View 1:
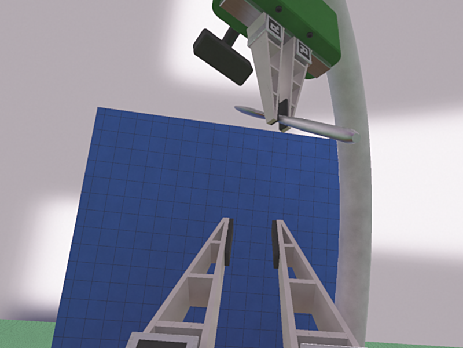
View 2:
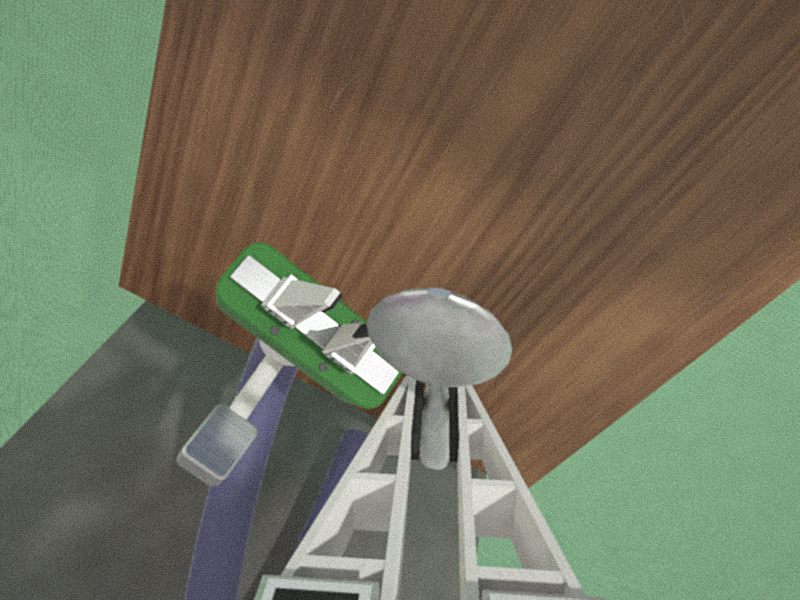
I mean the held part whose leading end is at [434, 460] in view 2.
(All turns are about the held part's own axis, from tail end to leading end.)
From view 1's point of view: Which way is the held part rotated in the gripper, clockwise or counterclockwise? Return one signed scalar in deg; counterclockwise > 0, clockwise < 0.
9
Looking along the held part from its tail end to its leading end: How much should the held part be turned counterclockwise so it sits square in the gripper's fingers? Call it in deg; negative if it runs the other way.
9
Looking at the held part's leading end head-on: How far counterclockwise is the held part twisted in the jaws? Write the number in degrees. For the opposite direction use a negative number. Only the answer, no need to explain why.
9
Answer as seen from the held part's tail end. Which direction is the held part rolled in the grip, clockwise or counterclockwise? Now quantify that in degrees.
clockwise, 9 deg
